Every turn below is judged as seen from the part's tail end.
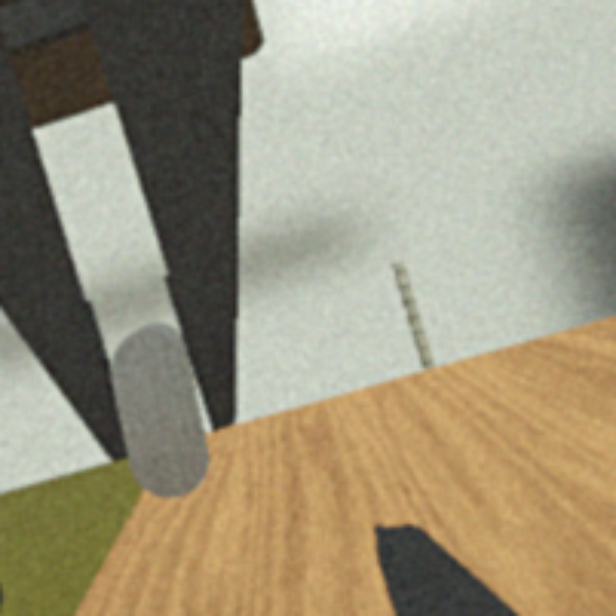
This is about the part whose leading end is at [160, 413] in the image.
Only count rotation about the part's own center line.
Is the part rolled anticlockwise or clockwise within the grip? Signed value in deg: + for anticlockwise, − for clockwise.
5

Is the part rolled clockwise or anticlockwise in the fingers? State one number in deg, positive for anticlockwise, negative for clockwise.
5

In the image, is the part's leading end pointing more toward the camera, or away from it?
toward
